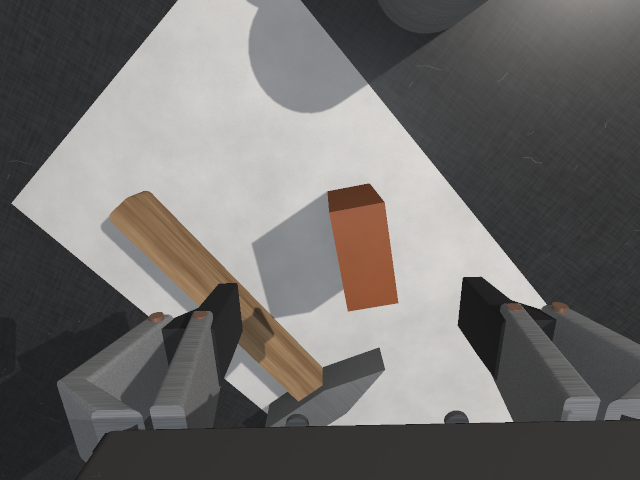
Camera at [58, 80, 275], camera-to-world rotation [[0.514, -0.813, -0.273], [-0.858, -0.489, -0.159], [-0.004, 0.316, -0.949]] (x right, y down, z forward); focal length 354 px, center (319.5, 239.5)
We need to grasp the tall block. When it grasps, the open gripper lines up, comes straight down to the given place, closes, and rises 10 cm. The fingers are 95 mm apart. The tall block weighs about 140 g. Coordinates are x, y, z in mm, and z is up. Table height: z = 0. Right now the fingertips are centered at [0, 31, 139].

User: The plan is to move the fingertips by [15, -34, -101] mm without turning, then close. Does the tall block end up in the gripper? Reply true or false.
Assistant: true
